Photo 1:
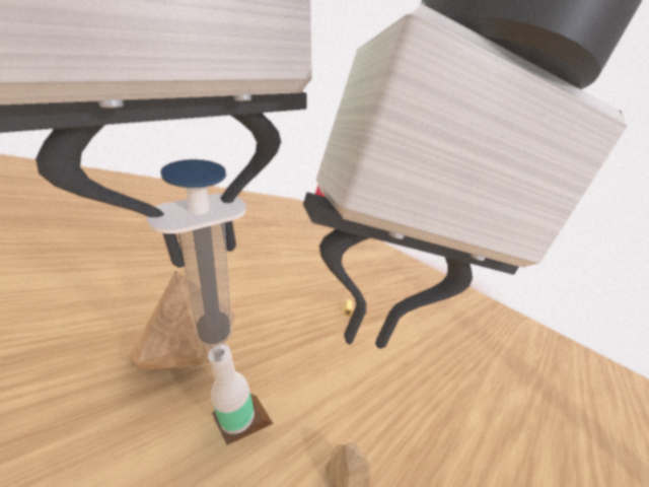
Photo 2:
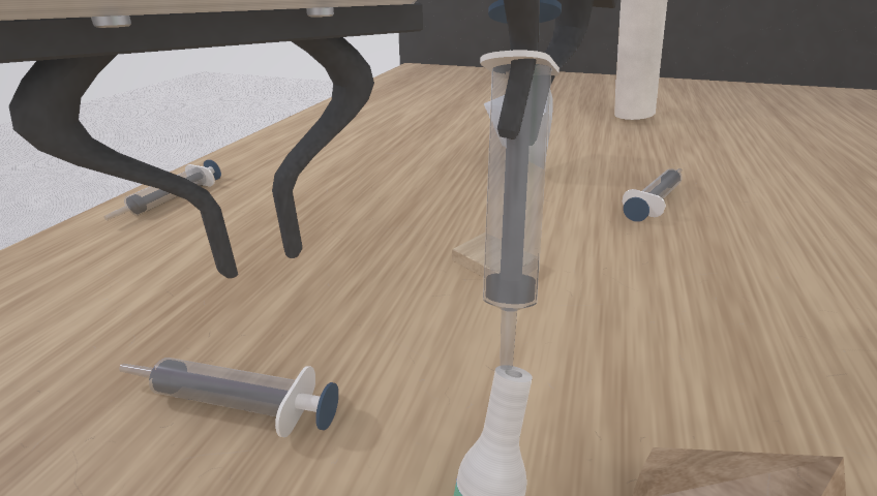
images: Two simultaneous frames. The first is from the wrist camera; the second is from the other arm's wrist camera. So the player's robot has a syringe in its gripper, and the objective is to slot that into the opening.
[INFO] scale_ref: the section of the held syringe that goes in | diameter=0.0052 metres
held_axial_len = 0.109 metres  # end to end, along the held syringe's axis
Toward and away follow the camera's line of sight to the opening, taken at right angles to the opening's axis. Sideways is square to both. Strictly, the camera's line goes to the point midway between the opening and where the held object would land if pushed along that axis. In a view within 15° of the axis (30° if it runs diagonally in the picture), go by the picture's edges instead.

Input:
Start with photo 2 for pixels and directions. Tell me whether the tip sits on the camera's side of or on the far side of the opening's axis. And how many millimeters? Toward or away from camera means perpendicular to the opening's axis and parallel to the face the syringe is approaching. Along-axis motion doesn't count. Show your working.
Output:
Photo 2: tip at [506, 367], opening at [513, 373]
Photo 1: tip at [217, 358], opening at [219, 352]
Let g be the gap along the axis, d the offset away from photo 2's camera, and s the offset to the right in photo 2
s ≈ -2.7 mm
In photo 2 it looks 1.3 mm out along the axis: 0.92 g + 0.39 d = 1.3
In photo 1 it looks -1.4 mm across the axis (right is positive): -0.94 d - 0.35 s = -1.4
Solving: g = 0.4 mm, d = 2.5 mm
Answer: far side, 2.5 mm

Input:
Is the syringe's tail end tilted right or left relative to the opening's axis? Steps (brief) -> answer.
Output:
Tip at [506, 367]
50 mm back along its center line: [514, 214]
If it were straight, that would be at [536, 216]
The difference has a component of 22.3 px left
At about 3.31 px/mm, that's 22.3 / 3.31 = 6.7 mm
Its tail end leans asin(6.7 / 50) = 8° that way, so its tip points right
Answer: left

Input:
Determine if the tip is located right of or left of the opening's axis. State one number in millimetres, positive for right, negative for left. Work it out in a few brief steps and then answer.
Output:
Tip at [506, 367], opening at [513, 373]
Gap along the axis ≈ 0.4 mm
Pushed straight in, it lands at [506, 368]
Its miss has a component of 8.5 px left
Scale that way ≈ 3.17 px/mm
Offset = 8.5 / 3.17 = 2.7 mm
Answer: -2.7

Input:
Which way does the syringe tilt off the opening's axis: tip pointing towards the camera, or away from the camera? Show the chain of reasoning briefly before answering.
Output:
If it were straight, the syringe would be seen about 68° from end-on
It's seen about 66° from end-on
Its tail end leans 68 - 66 = 2° towards the camera, so its tip points away from the camera
Answer: away
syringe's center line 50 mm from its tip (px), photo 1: [209, 294]
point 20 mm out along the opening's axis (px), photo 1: [212, 328]
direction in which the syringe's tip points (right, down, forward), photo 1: [-0.13, 0.80, 0.59]
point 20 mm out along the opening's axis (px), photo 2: [525, 314]
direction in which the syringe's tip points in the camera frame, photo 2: [-0.02, 0.98, 0.18]
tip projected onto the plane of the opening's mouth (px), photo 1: [217, 358]
